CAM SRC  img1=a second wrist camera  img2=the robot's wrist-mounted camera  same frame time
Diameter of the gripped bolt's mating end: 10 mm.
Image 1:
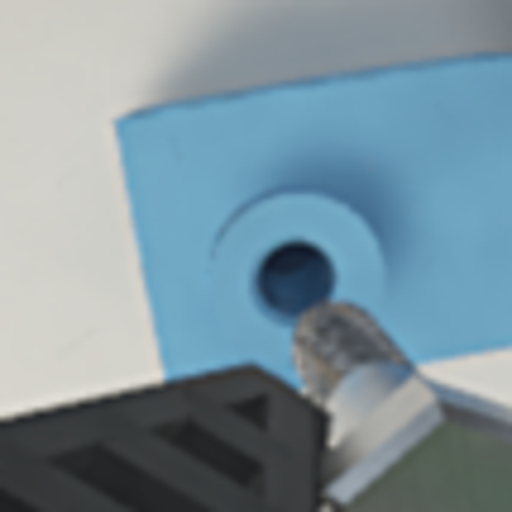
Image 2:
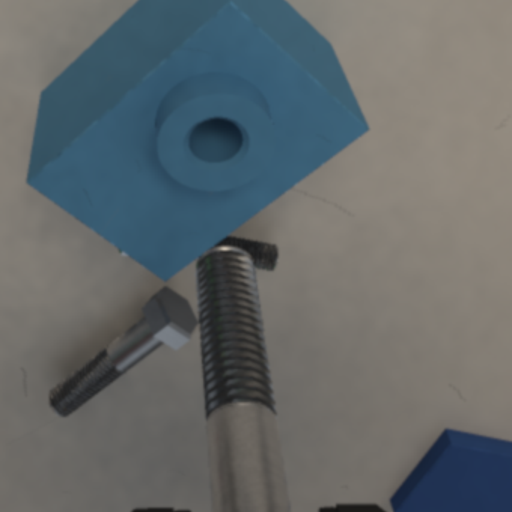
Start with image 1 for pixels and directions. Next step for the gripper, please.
Swing the gripped bolt's back end 3° left, pivoting on its tip. Move the gripped bolt 1.9 mm left and 0.6 mm up in the image. Then push it straight in.

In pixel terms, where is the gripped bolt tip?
(334, 343)

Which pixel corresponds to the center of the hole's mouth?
(297, 280)

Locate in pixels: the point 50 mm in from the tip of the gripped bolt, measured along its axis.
(437, 501)

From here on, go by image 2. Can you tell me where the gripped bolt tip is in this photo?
(224, 265)

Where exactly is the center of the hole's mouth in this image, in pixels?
(216, 144)

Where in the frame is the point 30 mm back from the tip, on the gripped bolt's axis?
(242, 429)

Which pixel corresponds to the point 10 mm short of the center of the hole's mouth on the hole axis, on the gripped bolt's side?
(221, 174)

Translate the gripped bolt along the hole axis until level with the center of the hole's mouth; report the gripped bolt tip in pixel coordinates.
(206, 147)

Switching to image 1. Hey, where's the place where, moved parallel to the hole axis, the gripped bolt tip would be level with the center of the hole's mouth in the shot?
(311, 284)
